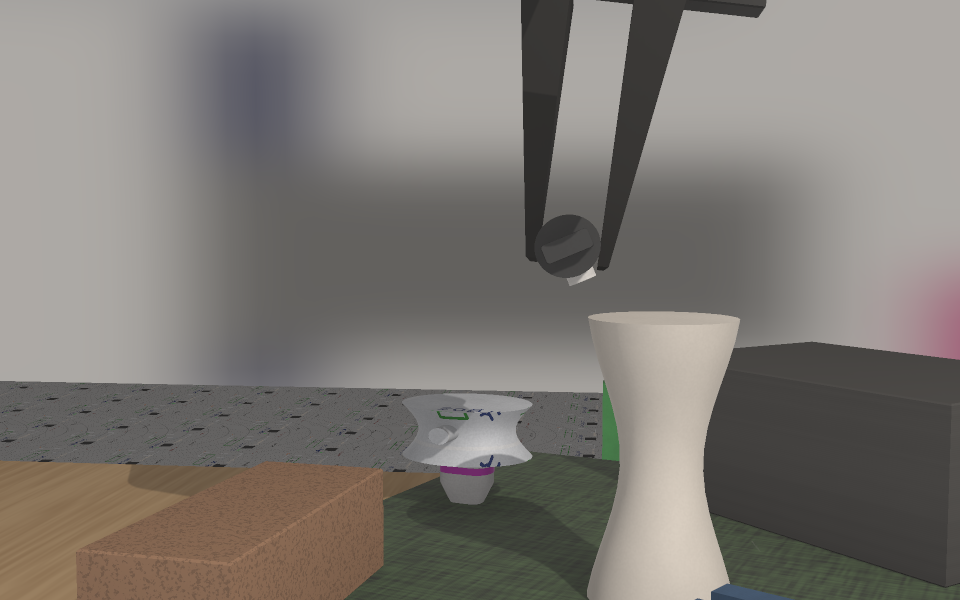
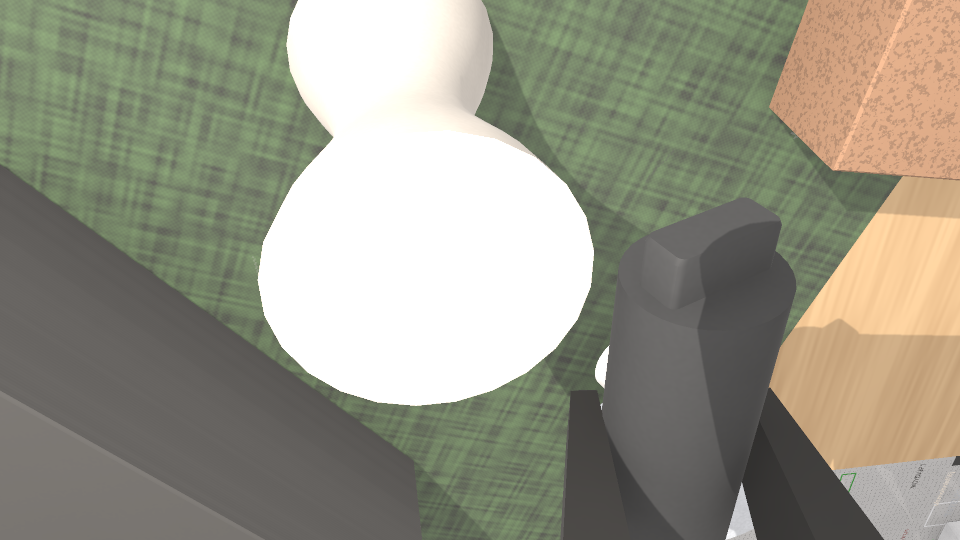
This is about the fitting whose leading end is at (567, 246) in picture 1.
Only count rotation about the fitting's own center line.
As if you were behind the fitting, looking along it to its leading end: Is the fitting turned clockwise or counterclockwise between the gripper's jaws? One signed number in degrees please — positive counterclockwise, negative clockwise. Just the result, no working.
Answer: -30
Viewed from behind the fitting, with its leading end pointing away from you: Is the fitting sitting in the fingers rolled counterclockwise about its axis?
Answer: no
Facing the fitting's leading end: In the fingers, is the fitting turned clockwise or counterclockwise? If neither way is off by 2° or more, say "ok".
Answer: counterclockwise
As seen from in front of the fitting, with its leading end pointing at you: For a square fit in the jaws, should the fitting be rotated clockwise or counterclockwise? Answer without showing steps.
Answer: clockwise
